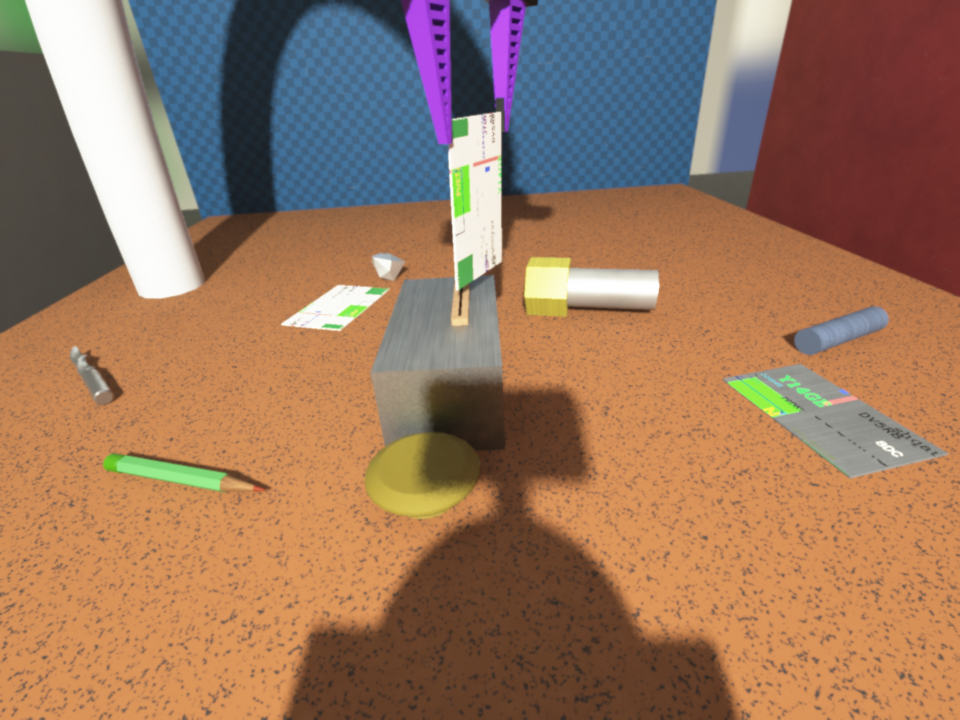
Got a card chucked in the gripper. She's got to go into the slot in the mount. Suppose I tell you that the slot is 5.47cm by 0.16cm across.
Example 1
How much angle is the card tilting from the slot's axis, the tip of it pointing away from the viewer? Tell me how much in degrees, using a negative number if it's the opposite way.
1
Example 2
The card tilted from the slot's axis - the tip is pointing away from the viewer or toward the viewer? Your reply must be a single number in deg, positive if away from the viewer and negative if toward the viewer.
1
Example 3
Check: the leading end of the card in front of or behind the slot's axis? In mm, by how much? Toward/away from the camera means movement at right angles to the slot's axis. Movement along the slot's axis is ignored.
14.3 mm behind
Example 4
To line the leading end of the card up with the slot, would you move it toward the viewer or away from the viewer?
toward
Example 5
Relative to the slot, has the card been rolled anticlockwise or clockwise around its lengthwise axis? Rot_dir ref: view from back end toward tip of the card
clockwise
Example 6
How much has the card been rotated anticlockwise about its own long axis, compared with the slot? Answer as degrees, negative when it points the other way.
-30
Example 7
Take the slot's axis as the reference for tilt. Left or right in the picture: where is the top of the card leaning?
Right
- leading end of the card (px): (480, 275)
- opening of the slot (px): (461, 296)
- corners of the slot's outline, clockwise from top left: (460, 280), (463, 280), (461, 315), (458, 315)
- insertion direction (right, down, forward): [0.05, 0.86, 0.50]
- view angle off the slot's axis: 68 degrees
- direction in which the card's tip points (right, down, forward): [0.03, 0.86, 0.51]
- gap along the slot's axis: 6.9 mm
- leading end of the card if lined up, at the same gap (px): (460, 285)
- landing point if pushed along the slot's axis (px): (480, 285)
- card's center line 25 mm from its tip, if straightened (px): (478, 234)
